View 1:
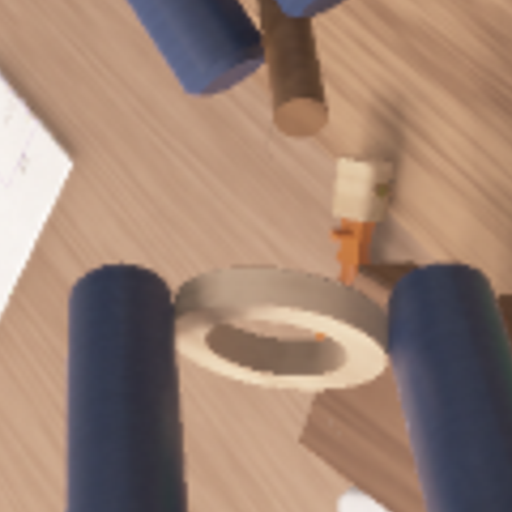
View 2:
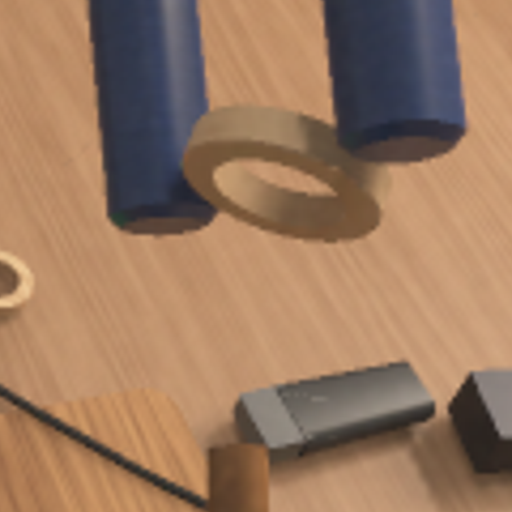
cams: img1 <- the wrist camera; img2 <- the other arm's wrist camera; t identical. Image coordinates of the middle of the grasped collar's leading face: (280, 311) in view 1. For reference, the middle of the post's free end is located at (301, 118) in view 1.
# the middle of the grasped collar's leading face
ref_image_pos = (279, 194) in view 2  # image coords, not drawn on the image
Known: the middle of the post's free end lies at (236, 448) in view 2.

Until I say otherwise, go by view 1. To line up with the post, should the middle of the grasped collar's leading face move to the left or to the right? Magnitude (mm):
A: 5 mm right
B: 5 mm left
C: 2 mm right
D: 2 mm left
A
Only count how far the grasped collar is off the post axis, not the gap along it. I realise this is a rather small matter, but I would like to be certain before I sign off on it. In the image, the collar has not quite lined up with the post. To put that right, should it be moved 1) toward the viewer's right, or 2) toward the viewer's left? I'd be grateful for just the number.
1
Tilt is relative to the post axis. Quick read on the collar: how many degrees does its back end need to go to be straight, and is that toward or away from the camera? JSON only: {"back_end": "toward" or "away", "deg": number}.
{"back_end": "toward", "deg": 15}
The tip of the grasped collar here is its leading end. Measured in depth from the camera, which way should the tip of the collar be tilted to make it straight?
Away from the camera
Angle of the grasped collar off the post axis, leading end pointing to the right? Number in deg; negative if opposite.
14
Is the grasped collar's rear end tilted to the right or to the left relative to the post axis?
Left
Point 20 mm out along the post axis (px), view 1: (321, 242)
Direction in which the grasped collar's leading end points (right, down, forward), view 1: [0.18, -0.86, 0.48]
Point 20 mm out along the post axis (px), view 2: (233, 271)
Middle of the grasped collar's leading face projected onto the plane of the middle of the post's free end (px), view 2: (285, 445)
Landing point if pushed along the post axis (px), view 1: (257, 131)
